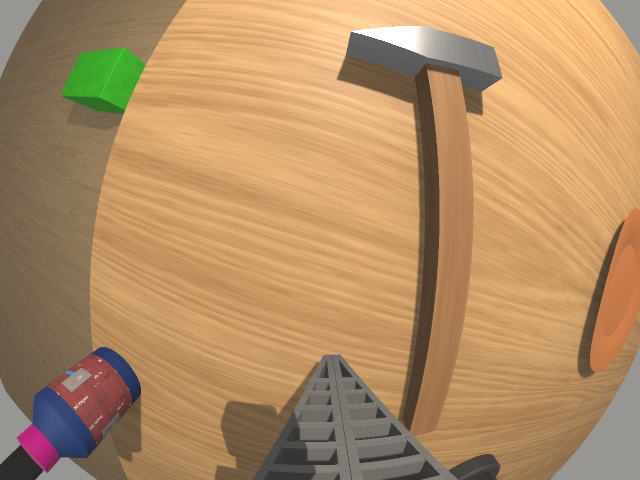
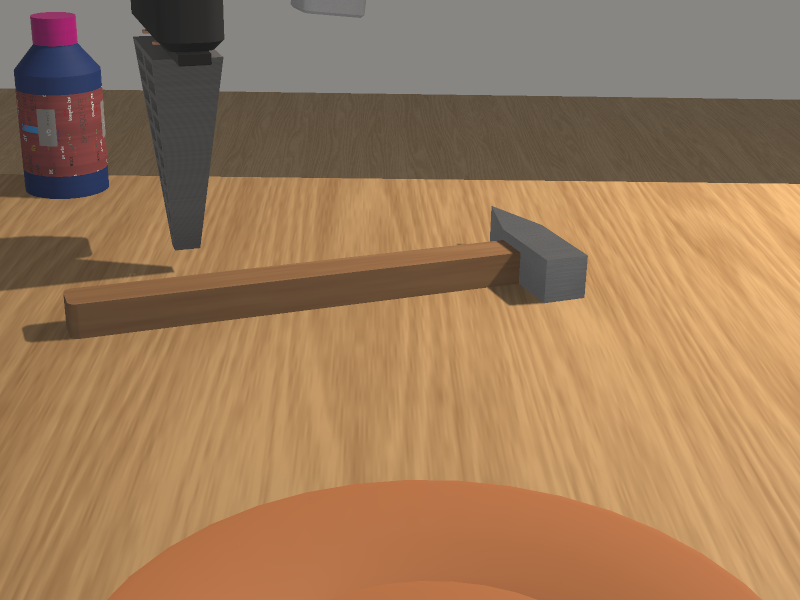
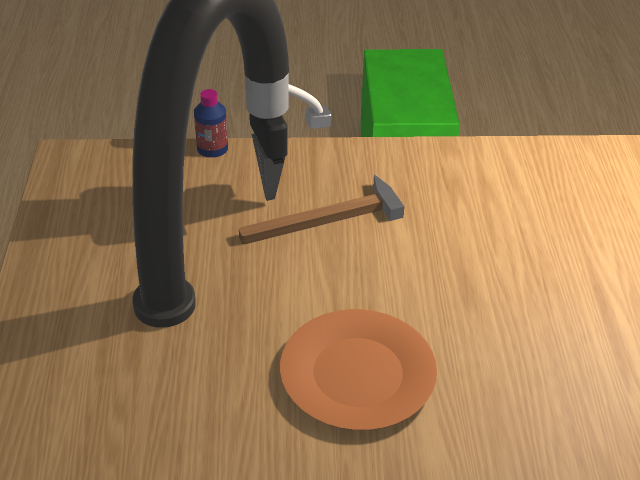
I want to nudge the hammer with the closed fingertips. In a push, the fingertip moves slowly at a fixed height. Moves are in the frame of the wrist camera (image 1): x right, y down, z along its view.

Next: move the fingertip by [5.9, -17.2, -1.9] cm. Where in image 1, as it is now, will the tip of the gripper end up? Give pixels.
[433, 60]

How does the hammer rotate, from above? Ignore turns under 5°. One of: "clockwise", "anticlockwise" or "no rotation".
no rotation
